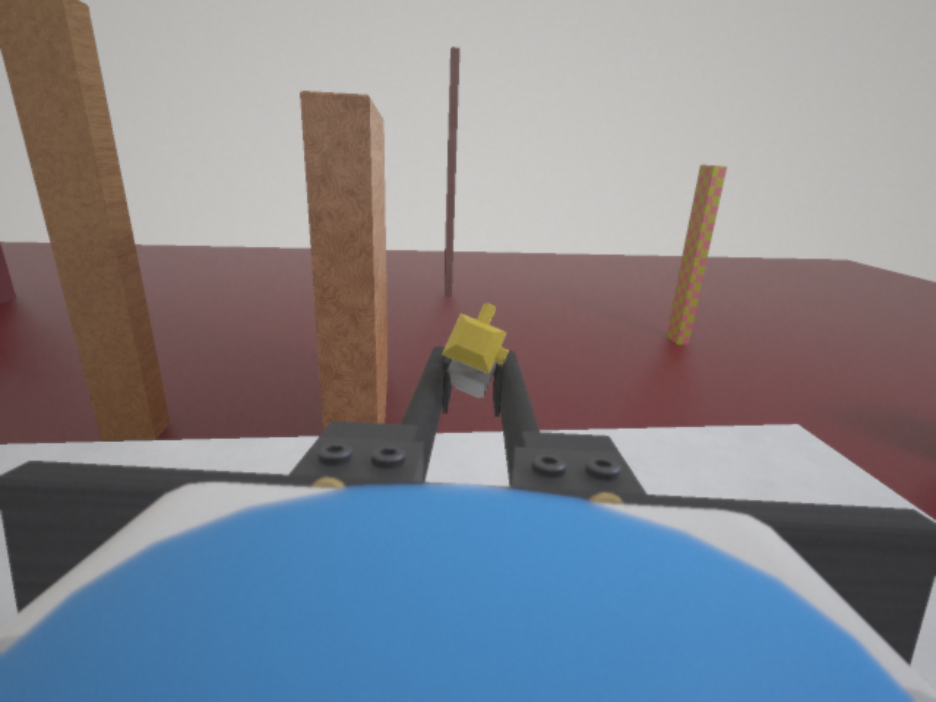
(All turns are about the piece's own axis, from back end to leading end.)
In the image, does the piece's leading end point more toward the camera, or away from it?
away

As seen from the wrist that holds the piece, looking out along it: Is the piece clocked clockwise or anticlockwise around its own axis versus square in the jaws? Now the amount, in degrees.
20° clockwise
